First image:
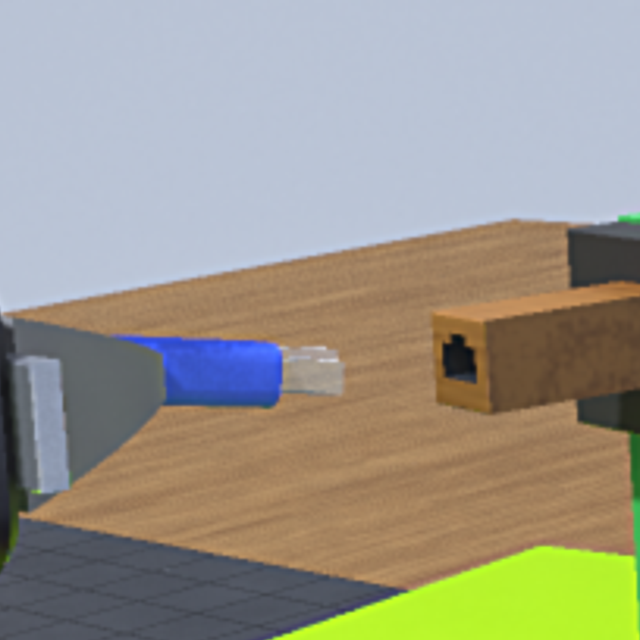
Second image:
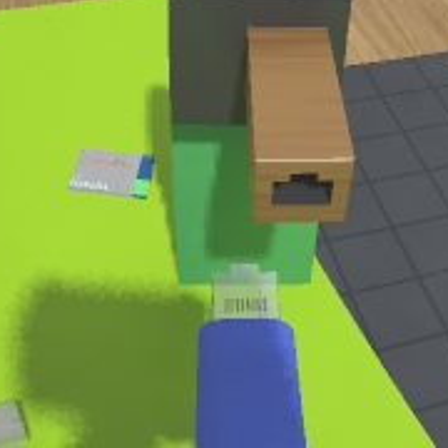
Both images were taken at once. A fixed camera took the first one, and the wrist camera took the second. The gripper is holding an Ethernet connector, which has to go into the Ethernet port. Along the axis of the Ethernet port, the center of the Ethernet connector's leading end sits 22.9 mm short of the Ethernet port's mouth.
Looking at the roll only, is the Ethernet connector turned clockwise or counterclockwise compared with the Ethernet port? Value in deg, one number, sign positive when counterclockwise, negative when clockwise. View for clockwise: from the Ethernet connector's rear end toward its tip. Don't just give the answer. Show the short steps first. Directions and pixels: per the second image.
Across its tip, its midline runs from [212, 284] to [276, 283]
Matched to the Ethernet port, that would run from [212, 283] to [276, 284]
So it's rolled about 2° counterclockwise
Final answer: +2
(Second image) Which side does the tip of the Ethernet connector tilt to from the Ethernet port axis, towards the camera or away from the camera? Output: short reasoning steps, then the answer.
Tip at [244, 284]
30 mm back along its center line: [249, 409]
If it were straight, that would be at [252, 426]
The difference has a component of 14.3 px towards the camera
At about 2.76 px/mm, that's 14.3 / 2.76 = 5.2 mm
Its rear end leans asin(5.2 / 30) = 10° that way, so its tip points away from the camera
Final answer: Away
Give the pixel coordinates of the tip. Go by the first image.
[329, 376]
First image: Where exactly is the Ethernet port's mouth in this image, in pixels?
[459, 362]
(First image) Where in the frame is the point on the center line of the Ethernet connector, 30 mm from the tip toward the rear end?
[197, 372]
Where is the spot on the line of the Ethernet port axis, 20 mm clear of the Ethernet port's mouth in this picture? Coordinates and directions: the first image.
[374, 377]
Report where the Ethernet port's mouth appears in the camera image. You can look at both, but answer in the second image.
[302, 193]
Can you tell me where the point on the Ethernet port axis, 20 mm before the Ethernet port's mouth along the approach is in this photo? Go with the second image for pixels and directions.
[312, 268]
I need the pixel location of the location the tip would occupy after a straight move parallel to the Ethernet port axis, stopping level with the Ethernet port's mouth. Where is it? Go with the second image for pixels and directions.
[240, 196]
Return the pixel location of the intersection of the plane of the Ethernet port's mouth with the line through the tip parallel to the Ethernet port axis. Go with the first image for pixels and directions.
[426, 360]
